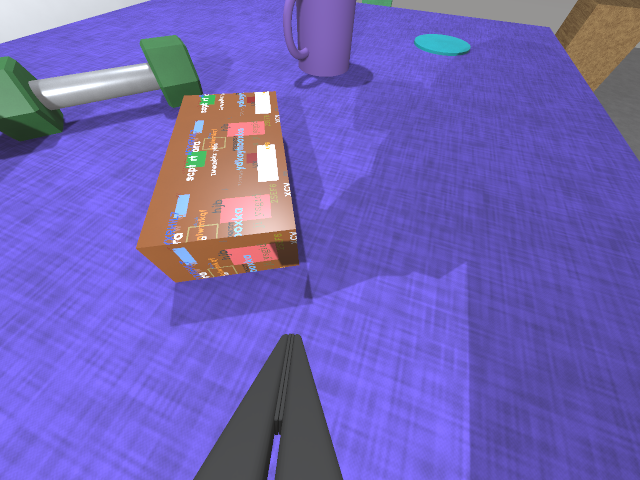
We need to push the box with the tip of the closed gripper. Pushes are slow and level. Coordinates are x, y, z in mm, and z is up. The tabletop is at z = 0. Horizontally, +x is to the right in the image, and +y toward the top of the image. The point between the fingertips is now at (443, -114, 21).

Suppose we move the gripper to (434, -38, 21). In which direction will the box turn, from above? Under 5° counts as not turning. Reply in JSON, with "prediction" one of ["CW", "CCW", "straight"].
{"prediction": "CCW"}
